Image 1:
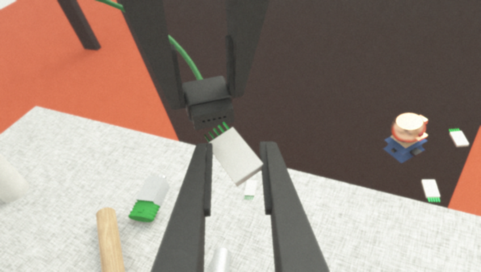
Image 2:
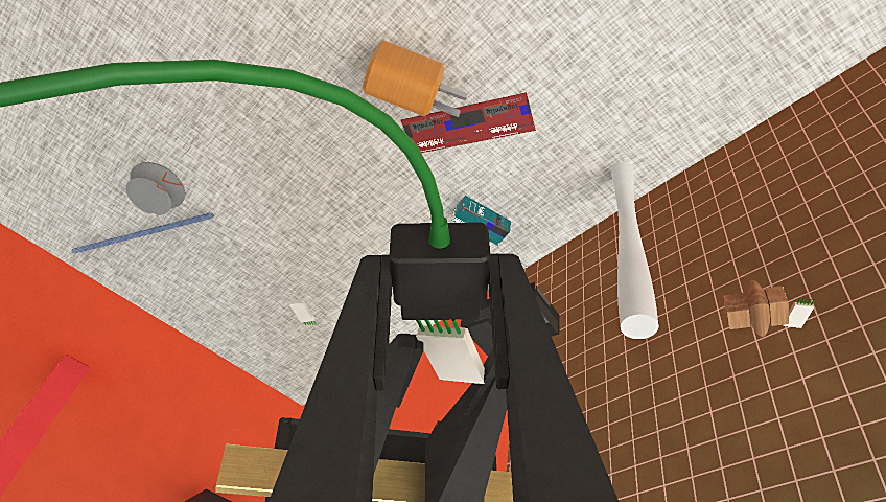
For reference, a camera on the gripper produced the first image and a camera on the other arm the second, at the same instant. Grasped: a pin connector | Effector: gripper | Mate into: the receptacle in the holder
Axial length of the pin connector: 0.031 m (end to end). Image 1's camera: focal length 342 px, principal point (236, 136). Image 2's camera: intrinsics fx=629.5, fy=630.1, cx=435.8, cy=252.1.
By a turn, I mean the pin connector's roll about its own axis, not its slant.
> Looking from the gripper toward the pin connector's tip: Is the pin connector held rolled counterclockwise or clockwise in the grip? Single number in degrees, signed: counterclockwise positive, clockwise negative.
15
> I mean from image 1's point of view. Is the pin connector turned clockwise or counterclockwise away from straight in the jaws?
counterclockwise
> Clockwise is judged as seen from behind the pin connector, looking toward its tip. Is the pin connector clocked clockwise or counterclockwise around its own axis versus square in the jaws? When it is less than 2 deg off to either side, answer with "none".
counterclockwise
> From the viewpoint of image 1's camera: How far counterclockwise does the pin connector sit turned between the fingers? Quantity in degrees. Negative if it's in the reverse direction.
15
